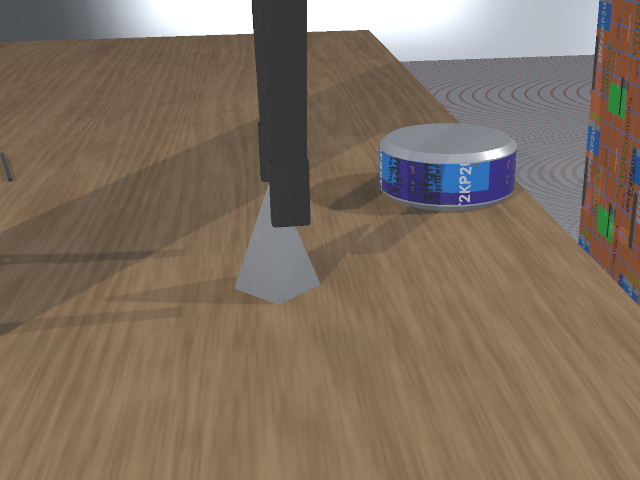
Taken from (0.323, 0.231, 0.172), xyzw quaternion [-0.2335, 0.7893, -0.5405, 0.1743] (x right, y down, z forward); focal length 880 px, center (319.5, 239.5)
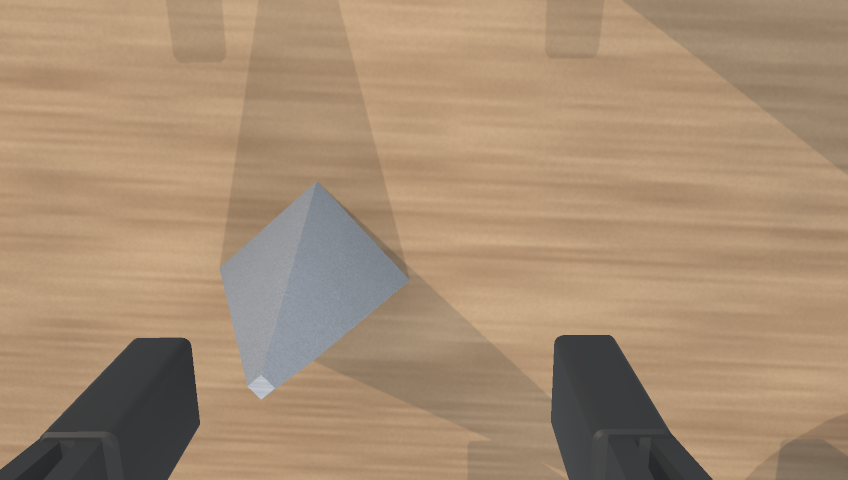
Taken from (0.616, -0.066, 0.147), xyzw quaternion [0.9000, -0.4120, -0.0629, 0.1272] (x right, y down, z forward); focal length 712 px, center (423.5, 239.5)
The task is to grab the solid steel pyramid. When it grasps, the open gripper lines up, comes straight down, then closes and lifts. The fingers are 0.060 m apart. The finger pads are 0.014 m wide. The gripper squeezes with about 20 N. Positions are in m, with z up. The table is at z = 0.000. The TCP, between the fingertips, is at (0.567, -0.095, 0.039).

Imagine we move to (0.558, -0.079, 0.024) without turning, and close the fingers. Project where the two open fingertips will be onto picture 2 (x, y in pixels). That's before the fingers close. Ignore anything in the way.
(123, 324) and (442, 322)

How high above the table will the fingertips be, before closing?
0.024 m

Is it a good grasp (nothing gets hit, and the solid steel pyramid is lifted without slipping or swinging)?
Yes.
